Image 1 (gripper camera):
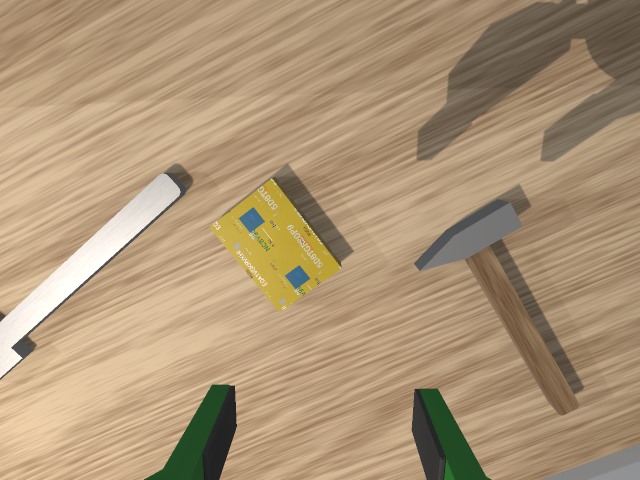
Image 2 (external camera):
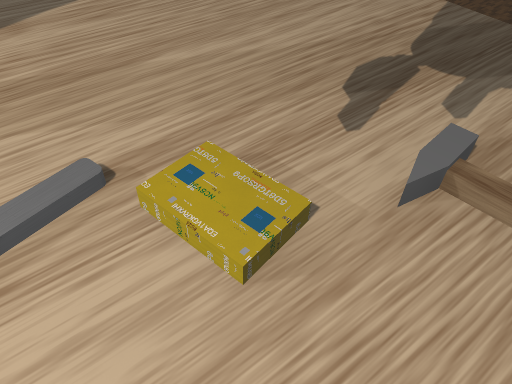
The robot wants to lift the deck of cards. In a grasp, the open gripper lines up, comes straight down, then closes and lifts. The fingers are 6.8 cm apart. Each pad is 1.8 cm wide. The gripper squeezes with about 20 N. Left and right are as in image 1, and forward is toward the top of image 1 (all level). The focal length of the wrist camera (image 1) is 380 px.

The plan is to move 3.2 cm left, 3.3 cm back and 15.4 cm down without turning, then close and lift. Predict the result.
It slips out as the fingers close.

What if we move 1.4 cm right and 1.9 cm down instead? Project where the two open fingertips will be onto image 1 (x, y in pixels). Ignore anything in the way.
[278, 378] and [435, 381]

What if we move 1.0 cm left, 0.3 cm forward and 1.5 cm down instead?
[221, 376] and [382, 379]
